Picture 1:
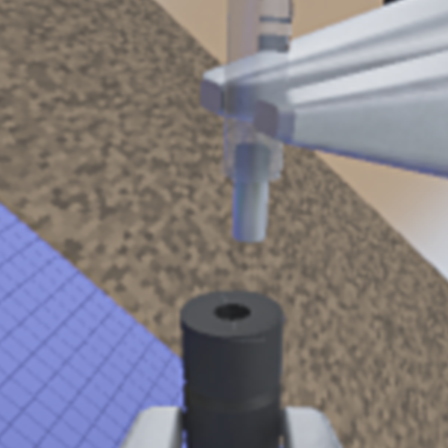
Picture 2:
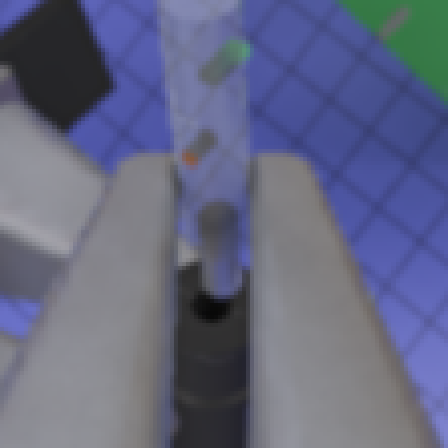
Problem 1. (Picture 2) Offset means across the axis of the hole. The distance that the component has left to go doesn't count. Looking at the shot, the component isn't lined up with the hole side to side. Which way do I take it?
Left
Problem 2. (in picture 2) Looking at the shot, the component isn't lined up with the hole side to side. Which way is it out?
Right
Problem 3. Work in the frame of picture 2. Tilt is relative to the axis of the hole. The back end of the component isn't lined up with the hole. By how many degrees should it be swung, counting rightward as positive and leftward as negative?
+2°
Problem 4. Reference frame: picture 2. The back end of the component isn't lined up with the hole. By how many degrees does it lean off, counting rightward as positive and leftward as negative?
-2°
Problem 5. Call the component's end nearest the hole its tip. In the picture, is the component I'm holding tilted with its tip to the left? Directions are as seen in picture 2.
No
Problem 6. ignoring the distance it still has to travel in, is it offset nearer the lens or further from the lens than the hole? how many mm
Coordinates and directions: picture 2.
nearer the lens, 3 mm
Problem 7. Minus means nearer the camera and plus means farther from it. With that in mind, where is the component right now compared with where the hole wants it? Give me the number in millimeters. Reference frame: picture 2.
-3 mm
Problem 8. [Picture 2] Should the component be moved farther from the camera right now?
Yes
